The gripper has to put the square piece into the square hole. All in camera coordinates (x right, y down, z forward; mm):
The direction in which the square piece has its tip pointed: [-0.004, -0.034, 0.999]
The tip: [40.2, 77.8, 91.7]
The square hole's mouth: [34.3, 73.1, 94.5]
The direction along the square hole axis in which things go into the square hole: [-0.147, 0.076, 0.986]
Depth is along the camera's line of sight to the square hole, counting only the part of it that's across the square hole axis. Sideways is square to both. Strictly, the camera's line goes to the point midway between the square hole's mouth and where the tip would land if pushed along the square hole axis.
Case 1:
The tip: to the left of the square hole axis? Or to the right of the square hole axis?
right
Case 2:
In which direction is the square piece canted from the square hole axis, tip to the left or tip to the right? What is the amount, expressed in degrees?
right, 10 degrees
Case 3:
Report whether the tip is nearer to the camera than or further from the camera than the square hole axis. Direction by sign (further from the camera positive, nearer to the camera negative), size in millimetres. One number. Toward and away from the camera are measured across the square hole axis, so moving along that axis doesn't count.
+7.2
